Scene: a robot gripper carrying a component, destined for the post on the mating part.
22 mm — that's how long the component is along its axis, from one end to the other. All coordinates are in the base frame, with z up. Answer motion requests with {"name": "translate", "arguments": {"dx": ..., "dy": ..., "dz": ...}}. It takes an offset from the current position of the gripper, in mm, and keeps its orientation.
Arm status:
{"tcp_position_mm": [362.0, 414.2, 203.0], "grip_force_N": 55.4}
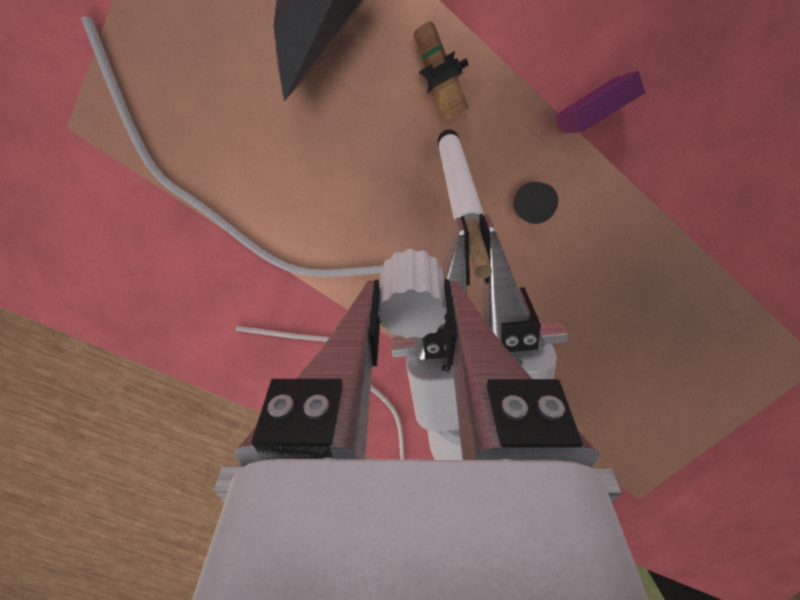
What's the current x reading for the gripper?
362.0 mm
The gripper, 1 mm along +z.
{"name": "translate", "arguments": {"dx": 0.0, "dy": 0.0, "dz": 1.0}}
